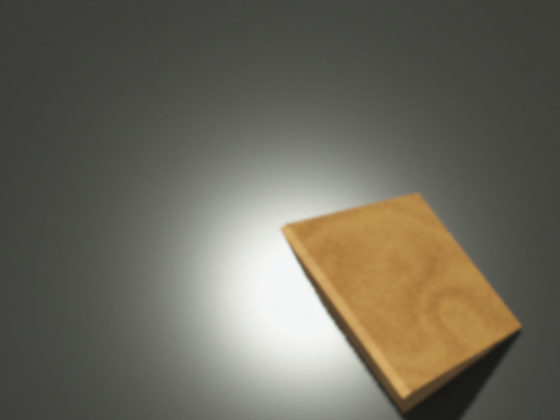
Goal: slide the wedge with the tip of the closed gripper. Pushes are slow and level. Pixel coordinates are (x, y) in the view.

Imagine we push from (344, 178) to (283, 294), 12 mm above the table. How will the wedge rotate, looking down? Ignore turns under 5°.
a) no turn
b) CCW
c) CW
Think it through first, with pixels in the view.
In the view, it goes mostly down.
The center of mass is at (393, 302).
The push's line passes left of the center of mass.
Pushing down, left of the center of mass, turns it counterclockwise.
Answer: b
